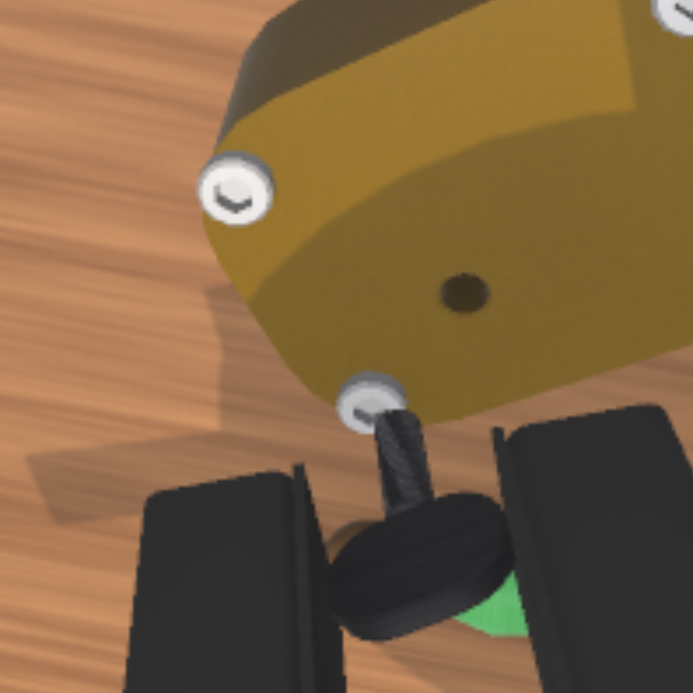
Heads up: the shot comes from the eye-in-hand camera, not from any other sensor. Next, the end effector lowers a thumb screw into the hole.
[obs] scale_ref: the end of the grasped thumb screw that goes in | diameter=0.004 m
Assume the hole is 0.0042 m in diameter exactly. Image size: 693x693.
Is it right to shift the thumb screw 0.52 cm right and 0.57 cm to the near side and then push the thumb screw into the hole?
No. Tilt the thumb screw's rear end 8° left and 5° to the far side, pivoting on its tip. Then make that move, and slide it straight in.

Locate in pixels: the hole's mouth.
[464, 295]

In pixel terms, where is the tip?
[397, 427]

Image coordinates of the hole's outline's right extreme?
[489, 296]

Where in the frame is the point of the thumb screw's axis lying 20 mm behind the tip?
[423, 595]

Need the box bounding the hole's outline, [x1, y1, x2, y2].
[440, 275, 489, 315]

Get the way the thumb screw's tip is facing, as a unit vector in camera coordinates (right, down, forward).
[0.00, -0.54, 0.84]

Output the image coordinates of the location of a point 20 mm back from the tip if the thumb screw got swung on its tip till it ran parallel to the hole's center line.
[384, 612]

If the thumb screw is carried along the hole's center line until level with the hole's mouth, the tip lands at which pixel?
[403, 345]

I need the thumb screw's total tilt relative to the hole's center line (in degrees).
9°
